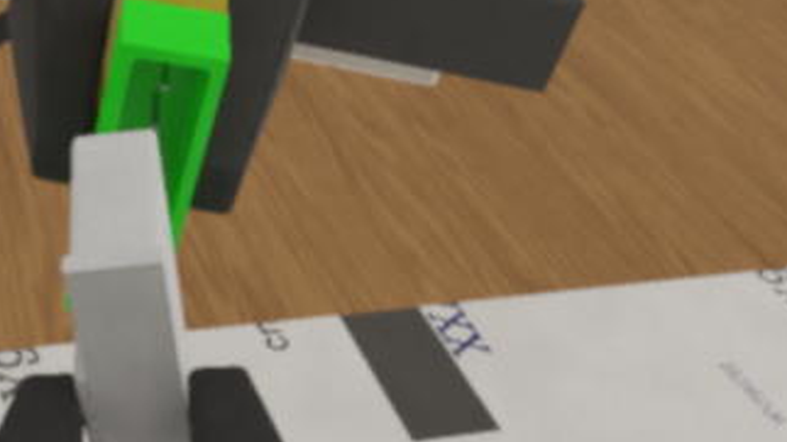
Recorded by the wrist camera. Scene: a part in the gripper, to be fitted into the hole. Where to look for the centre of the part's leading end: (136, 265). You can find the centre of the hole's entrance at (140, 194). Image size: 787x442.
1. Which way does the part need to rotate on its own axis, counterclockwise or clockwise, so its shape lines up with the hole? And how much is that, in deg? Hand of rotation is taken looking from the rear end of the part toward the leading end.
17° clockwise
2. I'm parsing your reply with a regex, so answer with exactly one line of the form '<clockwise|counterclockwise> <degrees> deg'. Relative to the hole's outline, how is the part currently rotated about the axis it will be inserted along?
counterclockwise 17 deg
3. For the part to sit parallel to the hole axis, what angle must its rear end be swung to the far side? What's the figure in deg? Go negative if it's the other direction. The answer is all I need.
0
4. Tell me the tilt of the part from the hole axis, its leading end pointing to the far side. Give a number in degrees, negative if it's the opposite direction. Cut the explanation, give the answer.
0
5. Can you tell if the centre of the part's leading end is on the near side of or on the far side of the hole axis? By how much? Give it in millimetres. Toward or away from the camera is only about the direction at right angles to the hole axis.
0.1 mm to the near side
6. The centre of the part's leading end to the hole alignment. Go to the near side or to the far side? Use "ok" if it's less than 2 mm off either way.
ok
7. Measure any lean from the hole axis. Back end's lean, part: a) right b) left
a
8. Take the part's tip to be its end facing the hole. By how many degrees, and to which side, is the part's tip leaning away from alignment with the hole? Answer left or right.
3 degrees, left
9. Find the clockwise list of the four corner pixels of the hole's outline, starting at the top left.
(133, 56), (212, 70), (146, 311), (78, 301)
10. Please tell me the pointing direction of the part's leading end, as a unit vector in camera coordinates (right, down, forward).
[-0.03, -0.59, 0.81]
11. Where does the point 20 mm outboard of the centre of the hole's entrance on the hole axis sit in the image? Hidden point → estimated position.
(133, 325)
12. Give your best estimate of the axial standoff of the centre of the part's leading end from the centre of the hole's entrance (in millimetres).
11.5
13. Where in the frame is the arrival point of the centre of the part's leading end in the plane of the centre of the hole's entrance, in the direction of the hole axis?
(140, 193)
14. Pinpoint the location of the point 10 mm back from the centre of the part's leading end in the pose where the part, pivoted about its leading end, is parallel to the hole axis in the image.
(133, 336)
